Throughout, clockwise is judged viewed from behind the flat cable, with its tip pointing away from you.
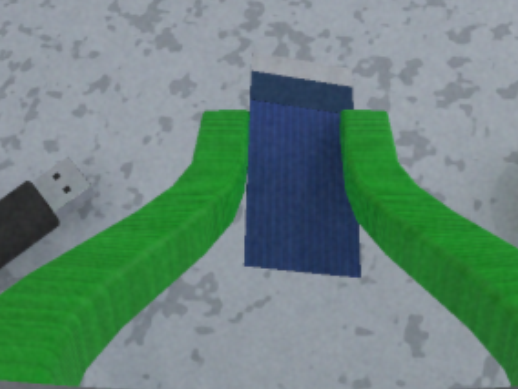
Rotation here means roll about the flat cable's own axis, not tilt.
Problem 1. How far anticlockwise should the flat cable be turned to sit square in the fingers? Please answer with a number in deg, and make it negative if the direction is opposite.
15
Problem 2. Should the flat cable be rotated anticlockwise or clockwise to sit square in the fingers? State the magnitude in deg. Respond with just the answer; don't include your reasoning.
anticlockwise, 15°
